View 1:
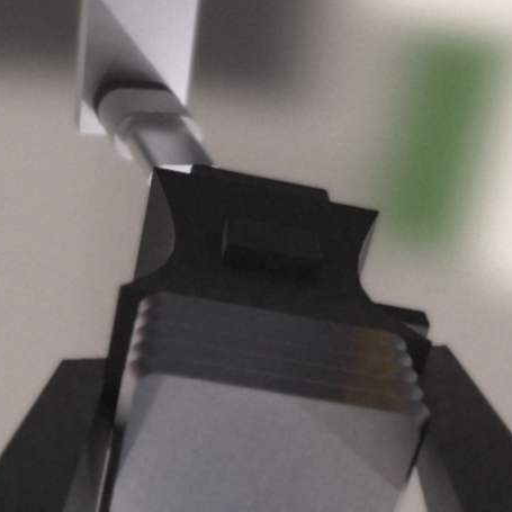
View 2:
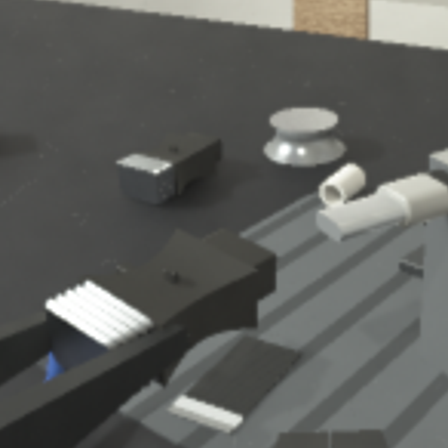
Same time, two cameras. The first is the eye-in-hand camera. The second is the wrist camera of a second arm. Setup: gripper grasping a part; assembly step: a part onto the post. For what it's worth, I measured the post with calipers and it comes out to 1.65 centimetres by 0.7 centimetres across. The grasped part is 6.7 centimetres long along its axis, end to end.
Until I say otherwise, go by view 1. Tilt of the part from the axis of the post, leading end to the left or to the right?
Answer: right
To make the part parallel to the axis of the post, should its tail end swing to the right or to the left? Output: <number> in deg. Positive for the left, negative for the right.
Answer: -18
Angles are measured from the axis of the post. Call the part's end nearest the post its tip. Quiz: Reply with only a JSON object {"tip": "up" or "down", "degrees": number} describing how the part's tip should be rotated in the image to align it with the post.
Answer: {"tip": "up", "degrees": 3}
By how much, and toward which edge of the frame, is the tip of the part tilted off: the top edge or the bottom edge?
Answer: 3° toward the bottom edge
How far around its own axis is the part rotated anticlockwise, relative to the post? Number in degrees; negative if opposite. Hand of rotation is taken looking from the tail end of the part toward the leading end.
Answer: -4
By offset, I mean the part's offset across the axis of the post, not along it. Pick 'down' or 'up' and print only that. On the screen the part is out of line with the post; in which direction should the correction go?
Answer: down
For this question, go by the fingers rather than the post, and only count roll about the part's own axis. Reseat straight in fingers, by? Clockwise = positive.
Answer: -14°
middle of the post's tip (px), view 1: (188, 181)
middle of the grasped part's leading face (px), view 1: (252, 213)
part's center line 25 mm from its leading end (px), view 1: (254, 280)
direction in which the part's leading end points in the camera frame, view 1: [-0.04, -0.36, 0.93]
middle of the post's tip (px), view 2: (328, 226)
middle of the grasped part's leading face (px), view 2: (250, 259)
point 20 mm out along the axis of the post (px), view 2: (276, 242)
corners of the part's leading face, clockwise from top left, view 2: (223, 226), (277, 253), (277, 292), (224, 264)
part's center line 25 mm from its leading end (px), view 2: (193, 290)
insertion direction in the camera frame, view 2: [0.84, -0.27, 0.48]
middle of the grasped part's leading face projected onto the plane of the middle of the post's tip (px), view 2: (323, 236)
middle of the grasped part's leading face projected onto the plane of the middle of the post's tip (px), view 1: (207, 156)
